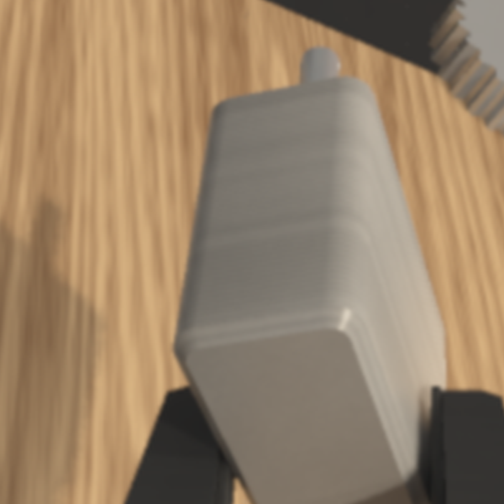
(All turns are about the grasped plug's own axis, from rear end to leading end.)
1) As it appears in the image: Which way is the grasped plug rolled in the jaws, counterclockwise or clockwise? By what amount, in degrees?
Counterclockwise, 15°
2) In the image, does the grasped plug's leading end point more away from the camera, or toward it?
Away
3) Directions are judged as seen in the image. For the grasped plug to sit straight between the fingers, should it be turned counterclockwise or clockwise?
Clockwise
